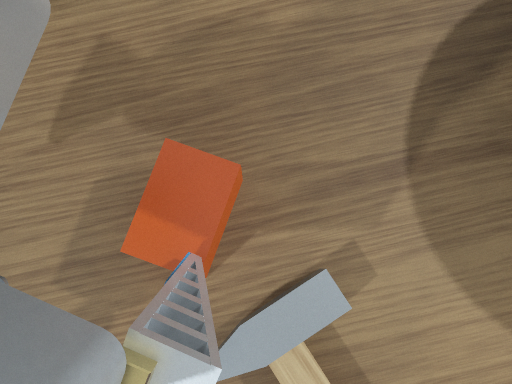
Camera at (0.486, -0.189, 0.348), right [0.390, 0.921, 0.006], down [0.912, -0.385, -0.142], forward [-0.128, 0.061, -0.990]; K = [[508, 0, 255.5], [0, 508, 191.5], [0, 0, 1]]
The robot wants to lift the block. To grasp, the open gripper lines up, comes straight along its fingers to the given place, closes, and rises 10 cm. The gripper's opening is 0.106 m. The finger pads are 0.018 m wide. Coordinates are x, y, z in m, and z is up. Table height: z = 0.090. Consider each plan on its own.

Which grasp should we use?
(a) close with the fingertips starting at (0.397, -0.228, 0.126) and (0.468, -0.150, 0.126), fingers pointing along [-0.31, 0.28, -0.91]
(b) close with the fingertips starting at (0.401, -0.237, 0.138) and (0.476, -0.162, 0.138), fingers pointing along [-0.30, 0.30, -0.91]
(a)

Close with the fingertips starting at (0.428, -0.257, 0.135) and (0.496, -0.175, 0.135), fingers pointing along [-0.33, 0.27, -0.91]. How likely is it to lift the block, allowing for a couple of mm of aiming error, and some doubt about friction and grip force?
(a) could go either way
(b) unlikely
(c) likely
a

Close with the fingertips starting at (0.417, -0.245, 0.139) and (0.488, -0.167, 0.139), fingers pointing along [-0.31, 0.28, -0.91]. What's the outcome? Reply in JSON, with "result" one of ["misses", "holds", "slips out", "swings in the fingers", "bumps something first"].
{"result": "misses"}

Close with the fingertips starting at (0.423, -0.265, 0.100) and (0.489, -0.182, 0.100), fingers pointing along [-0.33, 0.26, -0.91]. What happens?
A finger hits the hammer on the way in.
